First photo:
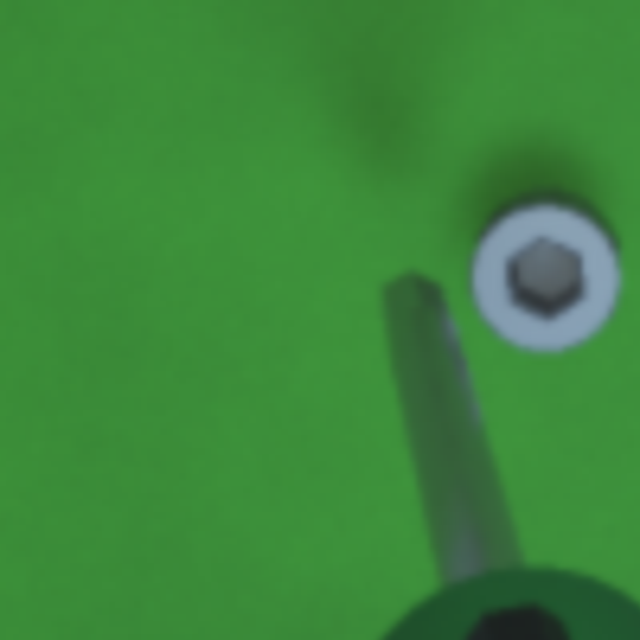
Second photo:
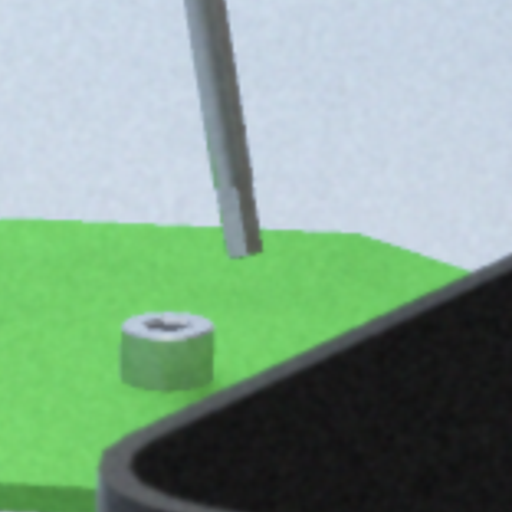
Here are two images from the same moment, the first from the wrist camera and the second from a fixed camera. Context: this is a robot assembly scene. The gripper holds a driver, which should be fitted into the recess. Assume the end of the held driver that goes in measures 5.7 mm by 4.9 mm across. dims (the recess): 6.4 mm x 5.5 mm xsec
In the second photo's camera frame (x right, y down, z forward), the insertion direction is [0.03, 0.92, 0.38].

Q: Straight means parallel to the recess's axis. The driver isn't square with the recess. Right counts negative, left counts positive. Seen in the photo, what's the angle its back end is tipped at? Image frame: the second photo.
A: 10.1°
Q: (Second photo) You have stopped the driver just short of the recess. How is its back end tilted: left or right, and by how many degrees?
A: Left, 10.1°
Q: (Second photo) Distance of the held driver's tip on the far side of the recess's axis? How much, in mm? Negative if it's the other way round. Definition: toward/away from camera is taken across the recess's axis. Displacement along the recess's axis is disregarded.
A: +1.4
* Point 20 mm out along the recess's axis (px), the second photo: (169, 184)
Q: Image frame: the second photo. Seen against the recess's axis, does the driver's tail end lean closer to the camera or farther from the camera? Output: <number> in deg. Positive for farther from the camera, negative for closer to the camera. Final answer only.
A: +4.7
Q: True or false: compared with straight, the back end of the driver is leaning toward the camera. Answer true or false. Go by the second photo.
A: false
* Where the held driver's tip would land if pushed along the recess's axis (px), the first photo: (421, 277)
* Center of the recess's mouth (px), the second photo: (167, 324)
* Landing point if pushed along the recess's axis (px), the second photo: (243, 321)
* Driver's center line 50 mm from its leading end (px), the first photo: (474, 541)
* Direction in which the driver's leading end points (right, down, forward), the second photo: [0.19, 0.94, 0.28]
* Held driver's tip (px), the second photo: (244, 255)
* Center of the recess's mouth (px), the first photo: (545, 279)
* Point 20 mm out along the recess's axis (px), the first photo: (536, 330)
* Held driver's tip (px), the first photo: (411, 300)
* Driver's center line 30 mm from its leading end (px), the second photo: (210, 41)
